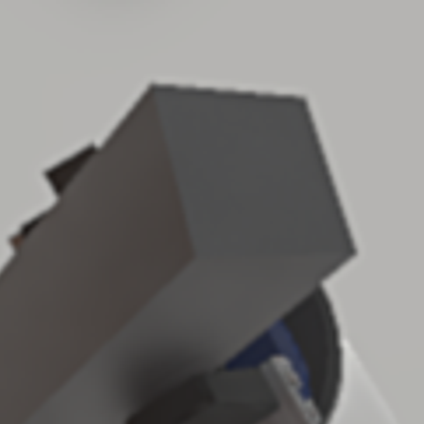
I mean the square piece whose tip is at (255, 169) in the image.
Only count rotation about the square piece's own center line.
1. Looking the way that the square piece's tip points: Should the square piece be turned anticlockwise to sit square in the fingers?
No
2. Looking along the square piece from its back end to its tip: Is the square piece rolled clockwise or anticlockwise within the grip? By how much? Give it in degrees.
18.4° anticlockwise
